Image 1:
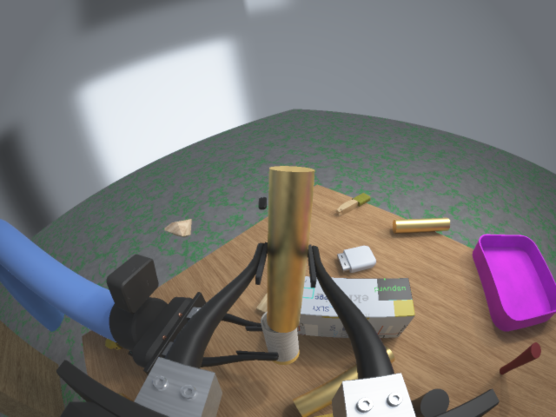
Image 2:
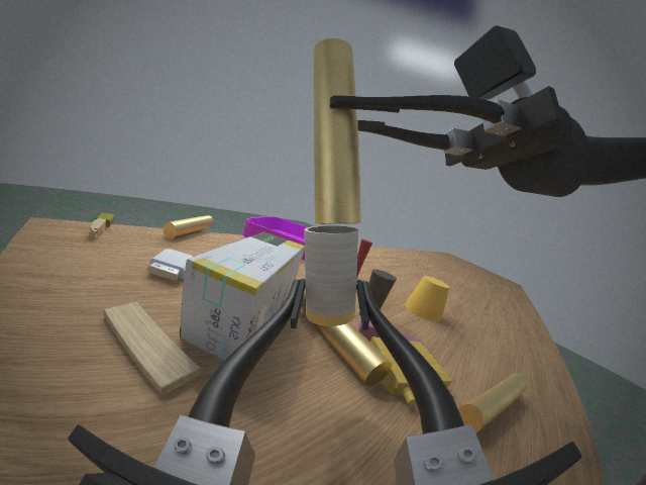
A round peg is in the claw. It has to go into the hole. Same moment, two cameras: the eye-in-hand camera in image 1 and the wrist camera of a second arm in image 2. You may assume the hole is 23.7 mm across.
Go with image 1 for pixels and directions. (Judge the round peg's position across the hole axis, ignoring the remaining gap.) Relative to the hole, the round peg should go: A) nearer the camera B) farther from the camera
B
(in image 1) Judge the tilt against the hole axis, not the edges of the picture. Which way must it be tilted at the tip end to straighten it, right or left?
right
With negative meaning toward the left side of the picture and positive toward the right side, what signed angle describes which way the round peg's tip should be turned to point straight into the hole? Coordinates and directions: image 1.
+8°
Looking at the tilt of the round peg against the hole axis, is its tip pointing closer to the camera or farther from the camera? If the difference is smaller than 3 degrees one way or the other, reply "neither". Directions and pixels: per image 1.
neither
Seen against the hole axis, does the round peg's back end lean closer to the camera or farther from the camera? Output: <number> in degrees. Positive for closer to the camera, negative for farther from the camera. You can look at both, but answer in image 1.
+1
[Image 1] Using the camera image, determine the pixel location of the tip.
(283, 320)
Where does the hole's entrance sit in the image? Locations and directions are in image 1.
(278, 319)
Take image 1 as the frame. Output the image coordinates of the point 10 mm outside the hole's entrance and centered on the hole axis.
(276, 310)
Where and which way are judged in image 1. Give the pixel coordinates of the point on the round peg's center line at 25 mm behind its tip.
(284, 295)
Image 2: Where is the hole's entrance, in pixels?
(331, 229)
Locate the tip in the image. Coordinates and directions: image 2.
(338, 223)
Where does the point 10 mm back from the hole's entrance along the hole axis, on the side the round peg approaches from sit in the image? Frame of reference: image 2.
(331, 208)
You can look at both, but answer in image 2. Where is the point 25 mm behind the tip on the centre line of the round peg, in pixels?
(337, 174)
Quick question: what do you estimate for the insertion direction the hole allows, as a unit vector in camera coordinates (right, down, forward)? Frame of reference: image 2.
[0.00, 0.98, 0.20]
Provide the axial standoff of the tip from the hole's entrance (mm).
2.3
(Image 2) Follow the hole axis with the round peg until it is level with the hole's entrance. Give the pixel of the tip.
(338, 228)
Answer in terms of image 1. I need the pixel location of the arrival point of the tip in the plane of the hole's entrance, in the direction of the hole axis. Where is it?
(283, 322)
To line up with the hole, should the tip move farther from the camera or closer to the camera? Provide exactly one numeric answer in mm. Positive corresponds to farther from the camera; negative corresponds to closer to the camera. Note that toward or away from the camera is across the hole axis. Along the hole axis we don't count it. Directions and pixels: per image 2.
-4.4
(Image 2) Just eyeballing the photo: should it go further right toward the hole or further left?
It should go further left.
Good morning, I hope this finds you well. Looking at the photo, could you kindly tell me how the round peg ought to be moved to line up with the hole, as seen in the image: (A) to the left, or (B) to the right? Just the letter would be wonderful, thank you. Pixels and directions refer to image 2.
A
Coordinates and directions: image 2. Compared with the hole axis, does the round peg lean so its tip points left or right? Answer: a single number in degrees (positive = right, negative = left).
+1
